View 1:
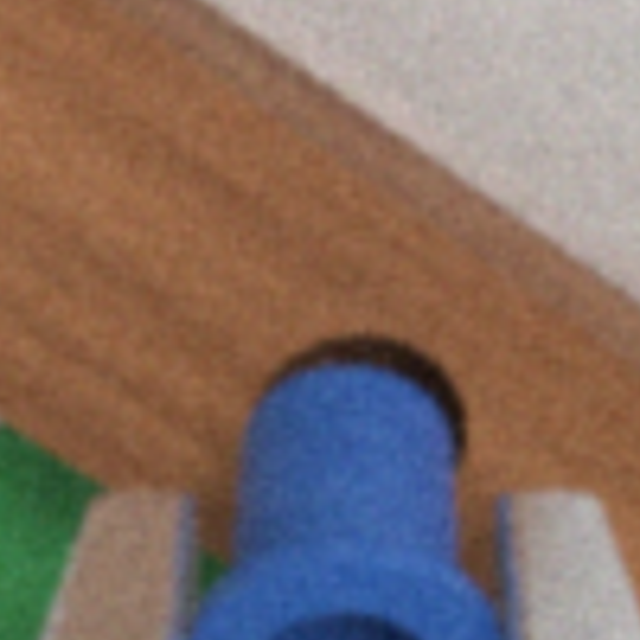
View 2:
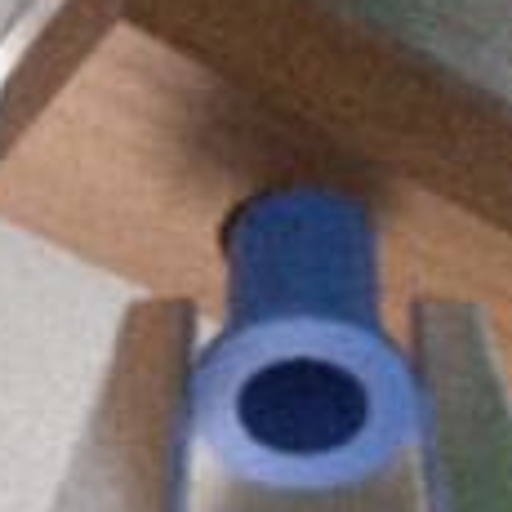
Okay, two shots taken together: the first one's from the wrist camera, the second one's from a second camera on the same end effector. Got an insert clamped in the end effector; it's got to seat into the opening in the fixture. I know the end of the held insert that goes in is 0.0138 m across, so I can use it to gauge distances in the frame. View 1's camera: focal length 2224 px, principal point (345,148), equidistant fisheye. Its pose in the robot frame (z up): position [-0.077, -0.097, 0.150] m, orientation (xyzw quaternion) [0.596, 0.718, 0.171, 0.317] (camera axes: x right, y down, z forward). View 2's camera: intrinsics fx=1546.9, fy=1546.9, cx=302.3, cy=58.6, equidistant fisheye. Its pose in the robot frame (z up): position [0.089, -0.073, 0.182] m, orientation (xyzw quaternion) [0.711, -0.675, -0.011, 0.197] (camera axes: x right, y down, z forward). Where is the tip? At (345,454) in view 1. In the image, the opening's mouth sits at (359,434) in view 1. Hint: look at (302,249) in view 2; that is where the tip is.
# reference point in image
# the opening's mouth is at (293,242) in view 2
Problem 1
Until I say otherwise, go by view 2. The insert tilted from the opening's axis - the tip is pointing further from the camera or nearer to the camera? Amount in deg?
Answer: Further, 11 deg

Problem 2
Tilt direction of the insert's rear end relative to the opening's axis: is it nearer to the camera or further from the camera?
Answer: Nearer

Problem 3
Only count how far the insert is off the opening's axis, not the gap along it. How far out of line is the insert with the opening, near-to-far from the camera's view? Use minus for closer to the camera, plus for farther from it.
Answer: -1 mm

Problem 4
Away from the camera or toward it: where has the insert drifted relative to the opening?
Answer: Toward it

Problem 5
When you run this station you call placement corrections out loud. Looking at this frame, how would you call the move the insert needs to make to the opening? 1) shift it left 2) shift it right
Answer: 1

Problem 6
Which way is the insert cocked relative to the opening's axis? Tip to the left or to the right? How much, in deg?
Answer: Left, 1 deg
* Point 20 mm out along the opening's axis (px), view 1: (368,580)
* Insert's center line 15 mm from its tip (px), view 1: (345,603)
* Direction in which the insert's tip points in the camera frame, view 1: [0.00, -0.48, 0.88]
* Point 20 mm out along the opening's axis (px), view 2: (287,412)
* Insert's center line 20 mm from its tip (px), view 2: (302,390)
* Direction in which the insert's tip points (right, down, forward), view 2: [0.00, -0.48, 0.88]
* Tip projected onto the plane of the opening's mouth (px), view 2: (303,237)
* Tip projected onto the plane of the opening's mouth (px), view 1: (345,444)

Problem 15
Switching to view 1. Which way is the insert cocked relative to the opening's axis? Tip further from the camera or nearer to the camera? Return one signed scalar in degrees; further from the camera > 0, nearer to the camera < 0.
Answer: -11

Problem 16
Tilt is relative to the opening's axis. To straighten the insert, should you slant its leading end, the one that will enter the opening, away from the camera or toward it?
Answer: away

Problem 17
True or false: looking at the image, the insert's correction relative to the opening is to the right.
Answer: True
